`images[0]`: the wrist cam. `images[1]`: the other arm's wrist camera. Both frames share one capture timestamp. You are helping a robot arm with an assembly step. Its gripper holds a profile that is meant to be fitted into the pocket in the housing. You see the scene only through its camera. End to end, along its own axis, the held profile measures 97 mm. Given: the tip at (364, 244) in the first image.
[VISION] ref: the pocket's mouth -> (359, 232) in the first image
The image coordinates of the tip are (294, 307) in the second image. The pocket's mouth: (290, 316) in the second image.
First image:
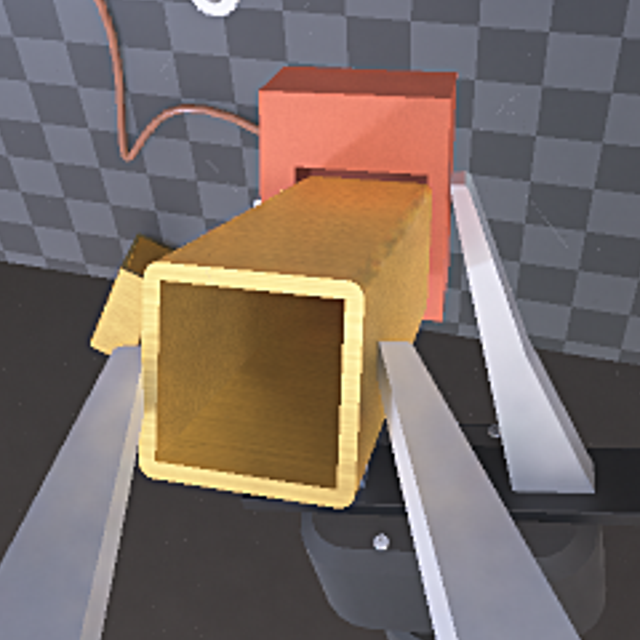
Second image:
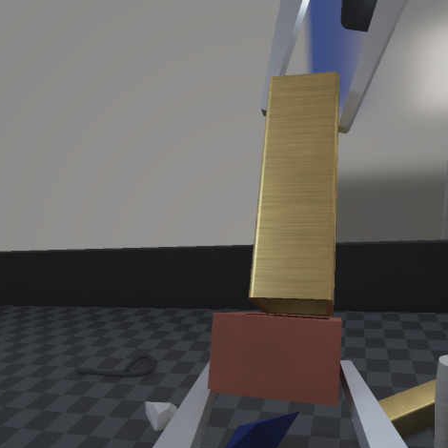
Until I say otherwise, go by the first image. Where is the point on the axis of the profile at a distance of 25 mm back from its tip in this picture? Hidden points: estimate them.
(344, 267)

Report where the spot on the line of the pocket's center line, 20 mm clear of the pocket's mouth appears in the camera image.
(345, 267)

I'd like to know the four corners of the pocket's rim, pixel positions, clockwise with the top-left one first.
(294, 166), (427, 175), (423, 298), (295, 287)

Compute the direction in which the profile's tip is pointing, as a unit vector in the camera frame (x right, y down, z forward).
[0.26, -0.07, 0.96]

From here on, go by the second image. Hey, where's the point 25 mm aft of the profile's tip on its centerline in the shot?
(297, 247)

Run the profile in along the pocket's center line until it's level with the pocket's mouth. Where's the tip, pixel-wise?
(293, 316)

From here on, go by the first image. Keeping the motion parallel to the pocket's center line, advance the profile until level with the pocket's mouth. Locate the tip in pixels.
(366, 238)

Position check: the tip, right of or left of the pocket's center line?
Right

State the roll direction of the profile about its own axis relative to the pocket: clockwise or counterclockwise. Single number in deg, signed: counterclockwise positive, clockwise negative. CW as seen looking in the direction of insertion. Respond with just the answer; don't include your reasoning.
0

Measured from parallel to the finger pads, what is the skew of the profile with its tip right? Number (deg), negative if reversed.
15

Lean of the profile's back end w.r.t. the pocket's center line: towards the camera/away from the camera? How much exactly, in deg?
11 deg towards

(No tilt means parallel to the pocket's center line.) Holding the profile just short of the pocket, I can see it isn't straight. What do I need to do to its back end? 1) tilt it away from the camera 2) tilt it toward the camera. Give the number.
1

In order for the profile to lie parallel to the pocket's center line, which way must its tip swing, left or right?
Left

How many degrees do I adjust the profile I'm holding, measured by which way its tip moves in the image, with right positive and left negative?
-5°

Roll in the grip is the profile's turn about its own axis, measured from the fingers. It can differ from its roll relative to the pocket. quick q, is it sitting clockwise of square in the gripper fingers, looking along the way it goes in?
yes

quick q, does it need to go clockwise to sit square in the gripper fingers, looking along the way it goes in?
no
